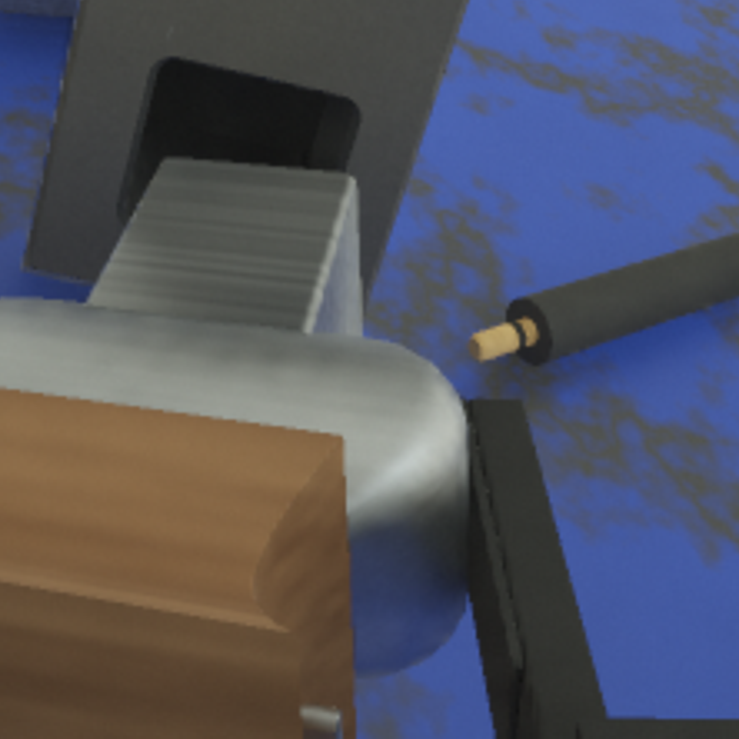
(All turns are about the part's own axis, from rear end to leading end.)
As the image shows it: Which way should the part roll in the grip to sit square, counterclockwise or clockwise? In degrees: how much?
clockwise, 5°

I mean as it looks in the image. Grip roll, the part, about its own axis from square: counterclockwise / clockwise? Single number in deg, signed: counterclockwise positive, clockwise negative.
5
